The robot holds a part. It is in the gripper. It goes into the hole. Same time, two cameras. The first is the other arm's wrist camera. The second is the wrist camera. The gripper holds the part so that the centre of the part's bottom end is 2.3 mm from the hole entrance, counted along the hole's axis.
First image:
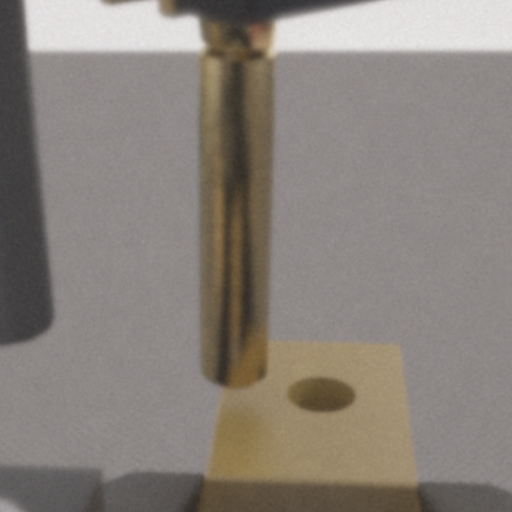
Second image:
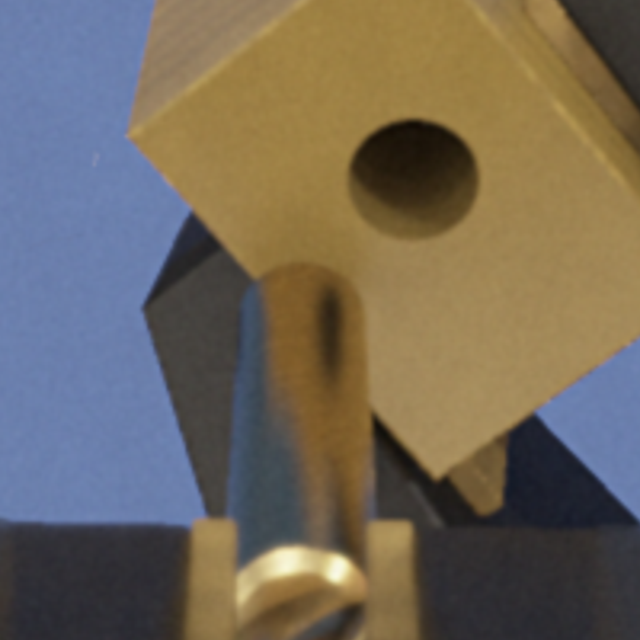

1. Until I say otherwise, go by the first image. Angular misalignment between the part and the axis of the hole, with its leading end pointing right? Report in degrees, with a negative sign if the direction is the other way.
-1
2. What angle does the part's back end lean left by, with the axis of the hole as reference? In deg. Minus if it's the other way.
-1
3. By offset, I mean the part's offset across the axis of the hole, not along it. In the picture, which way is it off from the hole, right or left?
left
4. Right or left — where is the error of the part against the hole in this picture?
Left
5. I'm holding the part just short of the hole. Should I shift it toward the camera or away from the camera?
I should shift it away from the camera.
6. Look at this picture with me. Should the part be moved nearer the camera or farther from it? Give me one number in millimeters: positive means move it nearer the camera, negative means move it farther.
-0.9 mm
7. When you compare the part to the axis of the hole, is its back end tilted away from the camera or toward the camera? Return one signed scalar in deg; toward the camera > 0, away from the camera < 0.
0
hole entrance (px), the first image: (321, 394)
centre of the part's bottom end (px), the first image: (233, 375)
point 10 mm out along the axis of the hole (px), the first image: (324, 287)
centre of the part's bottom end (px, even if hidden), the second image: (302, 315)
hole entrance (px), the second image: (413, 180)
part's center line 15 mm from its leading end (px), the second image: (301, 470)
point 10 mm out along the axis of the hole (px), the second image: (418, 271)
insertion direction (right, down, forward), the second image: [0.08, -0.35, 0.93]
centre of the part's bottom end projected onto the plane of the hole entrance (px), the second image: (303, 294)
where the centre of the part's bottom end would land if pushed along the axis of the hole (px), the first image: (234, 399)
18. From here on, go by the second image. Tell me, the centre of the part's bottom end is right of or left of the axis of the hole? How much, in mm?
4.9 mm left
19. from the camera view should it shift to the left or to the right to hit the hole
to the right
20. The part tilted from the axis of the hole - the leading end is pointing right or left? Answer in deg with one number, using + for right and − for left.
-1
